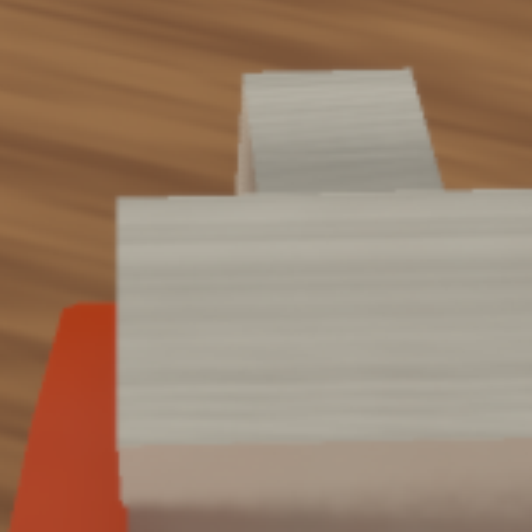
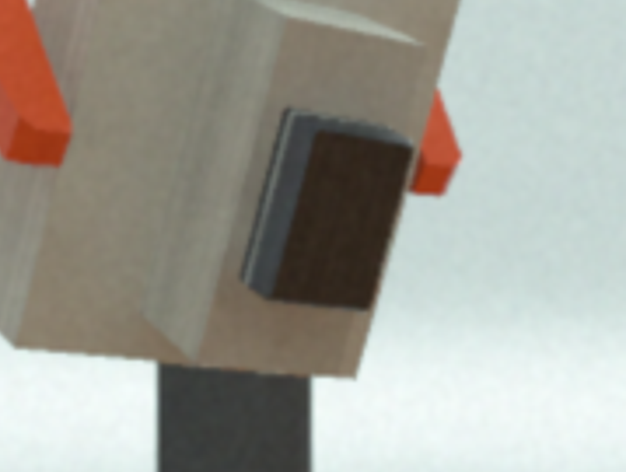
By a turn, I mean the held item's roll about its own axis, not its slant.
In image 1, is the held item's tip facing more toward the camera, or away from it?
Away
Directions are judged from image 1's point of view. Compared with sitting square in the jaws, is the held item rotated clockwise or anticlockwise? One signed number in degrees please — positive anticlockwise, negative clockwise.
4
